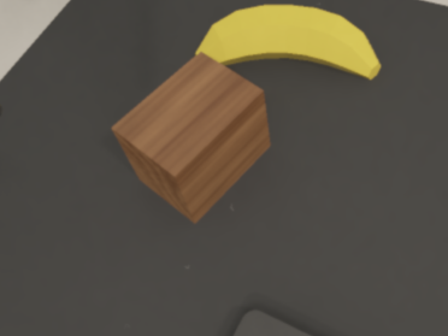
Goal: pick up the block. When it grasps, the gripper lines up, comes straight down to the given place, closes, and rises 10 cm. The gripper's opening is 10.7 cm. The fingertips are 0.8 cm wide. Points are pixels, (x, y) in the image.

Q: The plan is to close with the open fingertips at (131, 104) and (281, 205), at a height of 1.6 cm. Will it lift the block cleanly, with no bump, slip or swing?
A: Yes
